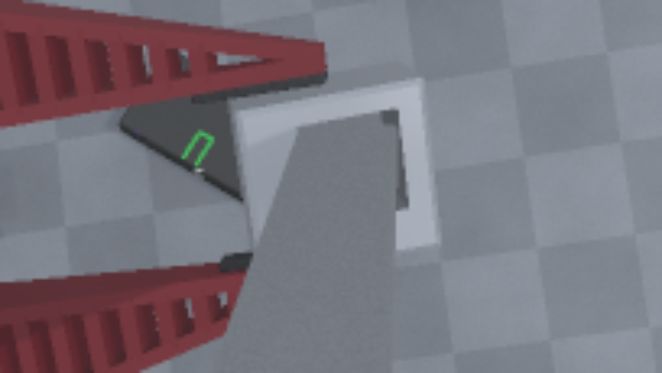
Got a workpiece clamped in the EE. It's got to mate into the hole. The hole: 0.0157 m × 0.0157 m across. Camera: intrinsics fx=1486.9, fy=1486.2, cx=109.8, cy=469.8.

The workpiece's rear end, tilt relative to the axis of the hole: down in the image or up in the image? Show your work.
Tip at [346, 174]
50 mm back along its center line: [331, 259]
If it were straight, that would be at [399, 248]
The difference has a component of 12.8 px down in the image
At about 8.07 px/mm, that's 12.8 / 8.07 = 1.6 mm
Its rear end leans asin(1.6 / 50) = 2° that way, so its tip points up in the image
Answer: down
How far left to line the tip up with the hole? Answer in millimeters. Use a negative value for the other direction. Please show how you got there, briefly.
Tip at [346, 174], hole at [353, 167]
Gap along the axis ≈ 2.4 mm
Pushed straight in, it lands at [344, 171]
Its miss has a component of 8.3 px left
Scale that way ≈ 6.49 px/mm
Offset = 8.3 / 6.49 = 1.3 mm
Answer: -1.3
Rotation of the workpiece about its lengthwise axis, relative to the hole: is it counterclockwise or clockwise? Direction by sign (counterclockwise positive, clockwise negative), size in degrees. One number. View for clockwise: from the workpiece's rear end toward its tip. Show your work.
Across its tip, its midline runs from [297, 174] to [396, 174]
Matched to the hole, that would run from [297, 181] to [396, 167]
So it's rolled about 9° clockwise
Answer: -9
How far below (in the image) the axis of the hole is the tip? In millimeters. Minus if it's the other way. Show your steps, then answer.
Tip at [346, 174], hole at [353, 167]
Gap along the axis ≈ 2.4 mm
Pushed straight in, it lands at [344, 171]
Its miss has a component of 3.6 px down in the image
Scale that way ≈ 6.52 px/mm
Offset = 3.6 / 6.52 = 0.6 mm
Answer: 0.6
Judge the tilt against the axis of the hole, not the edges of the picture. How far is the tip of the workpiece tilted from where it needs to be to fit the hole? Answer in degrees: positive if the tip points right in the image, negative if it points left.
+9°
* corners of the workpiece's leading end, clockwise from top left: [297, 125], [398, 124], [394, 222], [296, 222]
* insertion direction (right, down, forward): [0.02, -0.37, 0.93]
